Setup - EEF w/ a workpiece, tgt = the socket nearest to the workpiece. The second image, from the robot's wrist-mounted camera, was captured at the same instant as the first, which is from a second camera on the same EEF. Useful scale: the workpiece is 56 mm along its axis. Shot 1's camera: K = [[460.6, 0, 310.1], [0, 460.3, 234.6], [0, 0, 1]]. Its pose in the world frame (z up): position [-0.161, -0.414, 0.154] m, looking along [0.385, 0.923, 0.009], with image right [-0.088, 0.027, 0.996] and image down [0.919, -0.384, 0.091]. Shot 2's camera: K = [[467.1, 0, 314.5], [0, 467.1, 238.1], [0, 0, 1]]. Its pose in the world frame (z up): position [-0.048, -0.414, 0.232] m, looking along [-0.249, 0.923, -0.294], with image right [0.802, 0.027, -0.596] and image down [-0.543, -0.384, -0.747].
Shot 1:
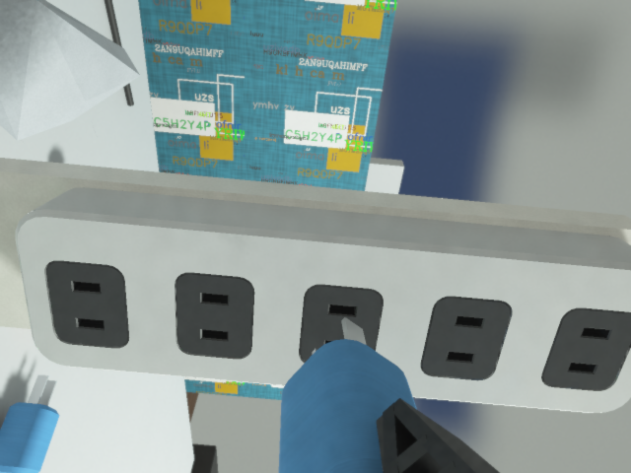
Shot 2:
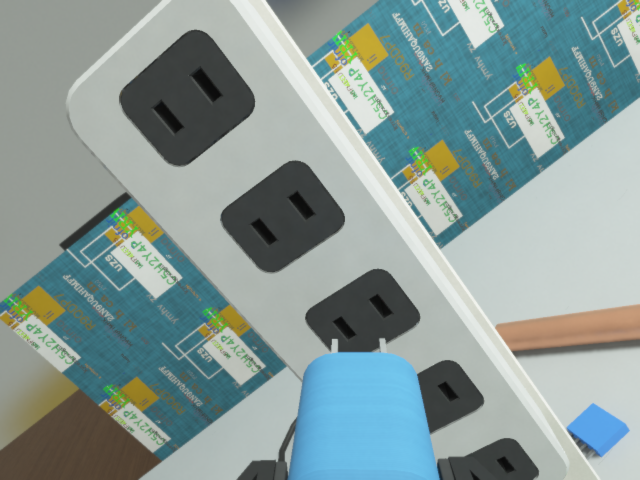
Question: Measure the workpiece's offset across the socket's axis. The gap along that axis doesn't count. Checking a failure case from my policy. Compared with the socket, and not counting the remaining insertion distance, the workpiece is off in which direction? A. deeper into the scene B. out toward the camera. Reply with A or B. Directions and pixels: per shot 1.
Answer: B

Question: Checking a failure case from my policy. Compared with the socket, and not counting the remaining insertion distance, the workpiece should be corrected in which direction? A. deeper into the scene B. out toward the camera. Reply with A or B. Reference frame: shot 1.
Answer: A

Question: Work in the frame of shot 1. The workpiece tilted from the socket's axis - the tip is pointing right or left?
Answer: Left

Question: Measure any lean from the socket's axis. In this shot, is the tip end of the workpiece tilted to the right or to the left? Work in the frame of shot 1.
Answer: It's tilted to the left.

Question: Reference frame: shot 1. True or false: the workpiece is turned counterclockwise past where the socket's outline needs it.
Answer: False

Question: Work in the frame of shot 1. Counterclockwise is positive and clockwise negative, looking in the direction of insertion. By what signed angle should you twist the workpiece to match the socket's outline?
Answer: +34°

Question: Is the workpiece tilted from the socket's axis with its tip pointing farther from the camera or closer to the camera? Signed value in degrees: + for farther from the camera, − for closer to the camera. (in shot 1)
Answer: 0
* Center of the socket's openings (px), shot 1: (340, 328)
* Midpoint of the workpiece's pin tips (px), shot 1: (336, 339)
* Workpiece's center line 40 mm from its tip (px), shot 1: (354, 460)
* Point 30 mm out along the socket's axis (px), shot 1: (344, 400)
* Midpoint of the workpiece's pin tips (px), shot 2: (358, 348)
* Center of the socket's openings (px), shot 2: (362, 318)
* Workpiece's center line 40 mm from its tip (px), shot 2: (362, 465)
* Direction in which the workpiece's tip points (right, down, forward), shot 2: [0.07, -0.35, 0.94]
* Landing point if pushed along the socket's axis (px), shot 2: (356, 327)
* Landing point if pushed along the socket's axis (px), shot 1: (336, 319)
